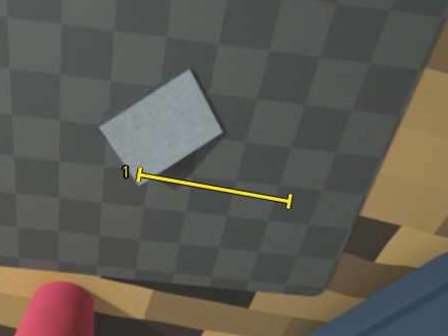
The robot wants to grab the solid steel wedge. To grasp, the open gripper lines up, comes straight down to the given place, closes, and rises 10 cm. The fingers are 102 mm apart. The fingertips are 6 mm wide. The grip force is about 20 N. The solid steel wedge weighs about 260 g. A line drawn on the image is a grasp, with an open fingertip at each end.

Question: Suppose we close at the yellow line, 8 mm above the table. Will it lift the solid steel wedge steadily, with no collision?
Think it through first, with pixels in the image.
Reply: Open fingertips: (139, 174) and (289, 201)
Way in: a finger hits the solid steel wedge at (139, 181).
Answer: No.
